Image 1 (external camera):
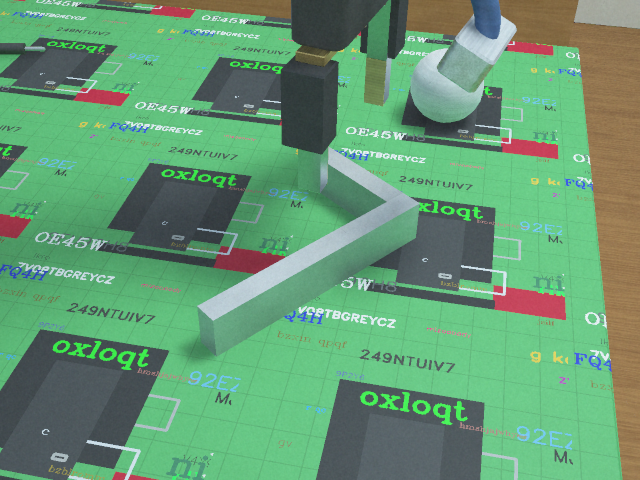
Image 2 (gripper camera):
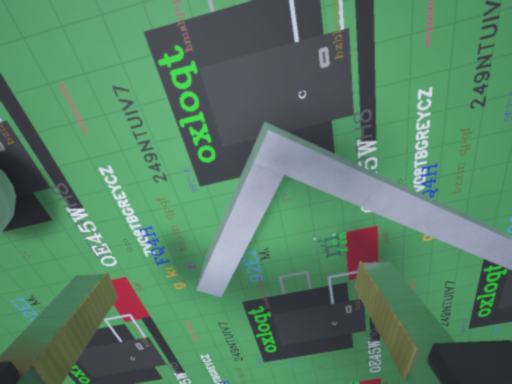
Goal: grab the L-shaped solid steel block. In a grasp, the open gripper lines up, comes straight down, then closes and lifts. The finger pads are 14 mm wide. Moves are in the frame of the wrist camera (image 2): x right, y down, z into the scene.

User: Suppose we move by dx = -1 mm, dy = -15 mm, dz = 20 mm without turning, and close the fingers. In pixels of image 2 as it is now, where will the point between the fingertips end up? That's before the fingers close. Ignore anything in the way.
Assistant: [237, 235]

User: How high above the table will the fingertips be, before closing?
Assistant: 27 mm

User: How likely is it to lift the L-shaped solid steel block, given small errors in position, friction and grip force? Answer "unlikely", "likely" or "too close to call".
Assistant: unlikely

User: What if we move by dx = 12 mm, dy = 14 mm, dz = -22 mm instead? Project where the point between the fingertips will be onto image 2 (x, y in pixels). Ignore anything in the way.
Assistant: [264, 349]

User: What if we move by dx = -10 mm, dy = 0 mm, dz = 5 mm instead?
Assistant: [214, 275]

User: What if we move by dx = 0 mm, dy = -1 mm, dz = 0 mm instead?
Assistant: [235, 277]

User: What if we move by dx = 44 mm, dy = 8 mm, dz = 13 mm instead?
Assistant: [328, 286]
